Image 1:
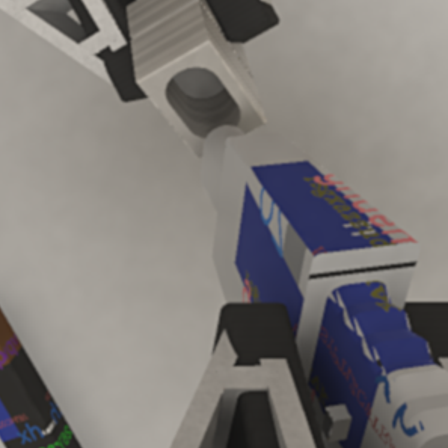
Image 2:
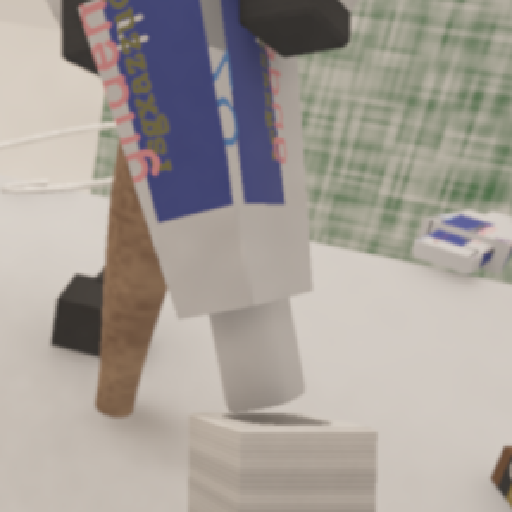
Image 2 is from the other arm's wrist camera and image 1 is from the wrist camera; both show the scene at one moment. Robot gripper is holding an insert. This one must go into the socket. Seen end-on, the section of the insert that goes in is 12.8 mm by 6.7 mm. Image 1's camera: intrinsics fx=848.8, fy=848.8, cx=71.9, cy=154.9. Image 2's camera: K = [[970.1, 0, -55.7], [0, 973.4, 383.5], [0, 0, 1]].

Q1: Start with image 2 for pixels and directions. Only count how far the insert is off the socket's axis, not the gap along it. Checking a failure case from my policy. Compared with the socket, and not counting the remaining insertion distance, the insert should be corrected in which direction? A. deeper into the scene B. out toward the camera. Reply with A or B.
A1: B
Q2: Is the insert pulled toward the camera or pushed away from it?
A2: pushed
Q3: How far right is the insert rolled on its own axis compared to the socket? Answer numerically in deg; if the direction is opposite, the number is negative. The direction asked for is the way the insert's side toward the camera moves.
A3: -36
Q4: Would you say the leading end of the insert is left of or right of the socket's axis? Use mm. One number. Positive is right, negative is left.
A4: -0.7
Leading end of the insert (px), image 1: (221, 158)
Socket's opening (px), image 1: (203, 104)
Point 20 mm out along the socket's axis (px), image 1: (223, 191)
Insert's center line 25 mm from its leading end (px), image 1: (281, 258)
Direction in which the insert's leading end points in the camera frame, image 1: [-0.18, -0.54, 0.82]
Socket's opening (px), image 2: (274, 419)
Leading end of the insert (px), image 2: (267, 401)
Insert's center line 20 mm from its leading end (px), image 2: (234, 223)
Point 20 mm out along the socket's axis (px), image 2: (277, 218)
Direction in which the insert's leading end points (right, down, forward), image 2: [0.19, 0.98, 0.04]
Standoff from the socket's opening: 1.1 mm
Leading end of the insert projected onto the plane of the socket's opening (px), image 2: (267, 411)
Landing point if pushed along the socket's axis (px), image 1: (220, 153)
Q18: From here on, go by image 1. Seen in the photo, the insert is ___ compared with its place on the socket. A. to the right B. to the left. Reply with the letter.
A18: A
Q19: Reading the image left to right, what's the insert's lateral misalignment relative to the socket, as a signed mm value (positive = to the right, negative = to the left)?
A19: +0.8 mm
